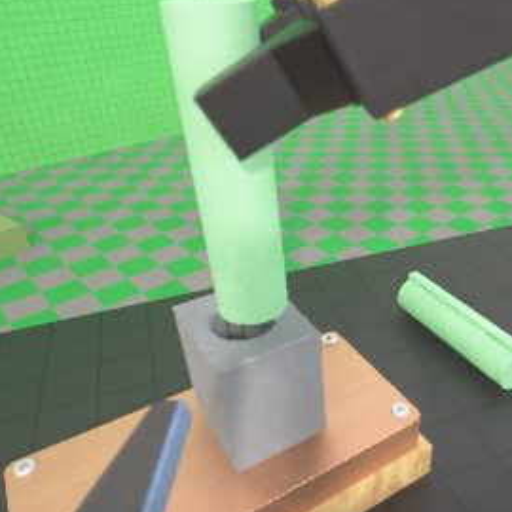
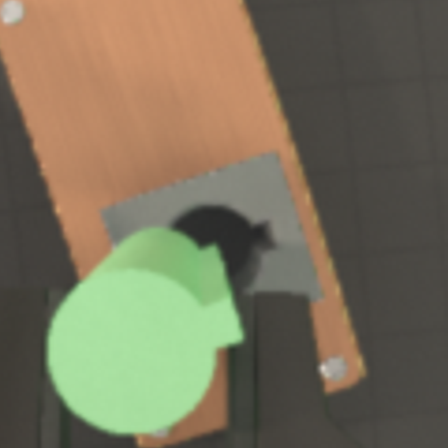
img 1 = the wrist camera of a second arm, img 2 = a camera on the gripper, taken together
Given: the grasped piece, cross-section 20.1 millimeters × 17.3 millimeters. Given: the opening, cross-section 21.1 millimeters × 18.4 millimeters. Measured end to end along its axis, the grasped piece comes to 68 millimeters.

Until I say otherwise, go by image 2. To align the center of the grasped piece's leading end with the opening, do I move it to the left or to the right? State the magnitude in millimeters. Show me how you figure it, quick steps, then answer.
Tip at (157, 277), opening at (212, 254)
Gap along the axis ≈ 10.7 mm
Pushed straight in, it lands at (160, 271)
Its miss has a component of 52.9 px to the left
Scale that way ≈ 5.4 px/mm
Offset = 52.9 / 5.4 = 9.8 mm
Answer: right, 9.8 mm
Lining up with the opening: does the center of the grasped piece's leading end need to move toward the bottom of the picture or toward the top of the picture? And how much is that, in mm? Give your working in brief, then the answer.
Tip at (157, 277), opening at (212, 254)
Gap along the axis ≈ 10.7 mm
Pushed straight in, it lands at (160, 271)
Its miss has a component of 17.3 px toward the bottom of the picture
Scale that way ≈ 5.36 px/mm
Offset = 17.3 / 5.36 = 3.2 mm
Answer: up, 3.2 mm
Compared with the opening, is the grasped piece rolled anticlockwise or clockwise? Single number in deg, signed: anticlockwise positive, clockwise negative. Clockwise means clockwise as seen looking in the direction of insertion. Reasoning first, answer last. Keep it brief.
Across its tip, its midline runs from (103, 295) to (212, 259)
Matched to the opening, that would run from (103, 295) to (212, 259)
So it's rolled about 0°
Answer: 0
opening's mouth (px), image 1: (243, 318)
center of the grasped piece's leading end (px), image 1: (253, 304)
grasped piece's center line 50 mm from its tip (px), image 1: (223, 100)
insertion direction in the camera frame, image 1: [0.01, 0.84, 0.54]
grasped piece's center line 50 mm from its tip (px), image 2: (141, 324)
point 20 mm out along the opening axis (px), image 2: (215, 265)
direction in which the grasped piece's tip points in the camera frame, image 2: [0.05, -0.22, 0.98]
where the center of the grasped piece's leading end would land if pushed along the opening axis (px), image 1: (258, 337)
